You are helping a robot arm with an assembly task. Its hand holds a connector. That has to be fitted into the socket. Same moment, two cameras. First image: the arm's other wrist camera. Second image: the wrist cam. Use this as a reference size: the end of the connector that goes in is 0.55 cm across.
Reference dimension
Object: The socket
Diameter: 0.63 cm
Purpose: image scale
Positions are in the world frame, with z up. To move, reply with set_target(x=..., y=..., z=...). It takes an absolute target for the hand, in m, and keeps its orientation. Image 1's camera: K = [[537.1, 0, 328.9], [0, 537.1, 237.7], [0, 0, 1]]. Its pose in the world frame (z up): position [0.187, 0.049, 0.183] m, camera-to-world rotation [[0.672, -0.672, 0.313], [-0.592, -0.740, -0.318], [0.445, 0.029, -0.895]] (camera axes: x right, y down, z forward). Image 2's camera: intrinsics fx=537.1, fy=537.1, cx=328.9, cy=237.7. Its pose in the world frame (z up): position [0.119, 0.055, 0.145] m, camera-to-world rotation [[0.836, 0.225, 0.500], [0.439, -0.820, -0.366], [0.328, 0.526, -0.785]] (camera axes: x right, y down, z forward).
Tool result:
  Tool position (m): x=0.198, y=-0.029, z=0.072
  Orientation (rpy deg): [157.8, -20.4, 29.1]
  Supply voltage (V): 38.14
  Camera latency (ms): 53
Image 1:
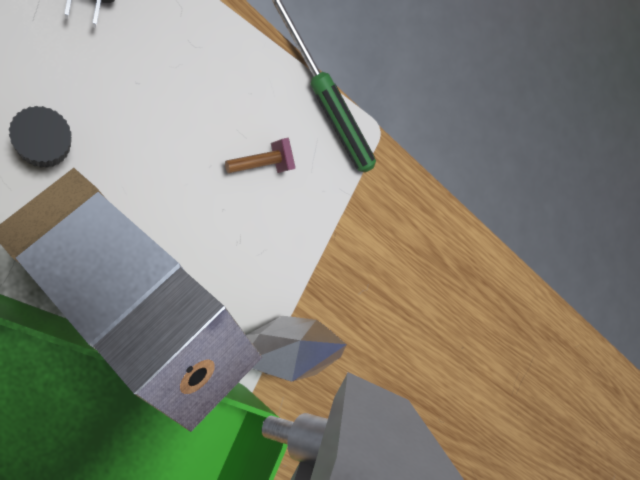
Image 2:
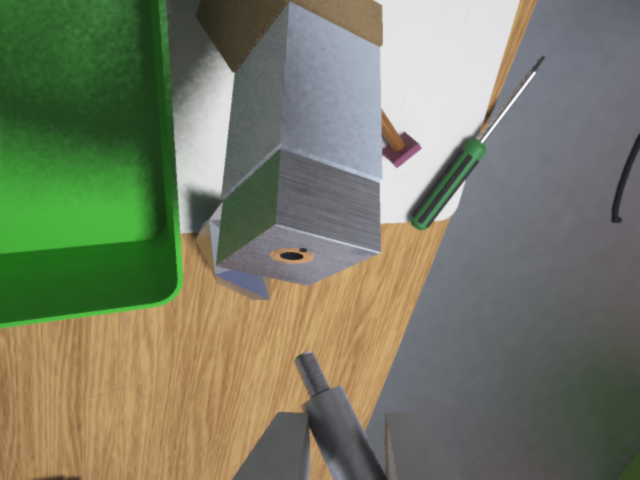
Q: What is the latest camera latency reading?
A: 53 ms

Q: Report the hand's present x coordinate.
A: 0.198 m

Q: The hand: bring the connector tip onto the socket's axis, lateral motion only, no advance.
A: set_target(x=0.194, y=-0.030, z=0.071)
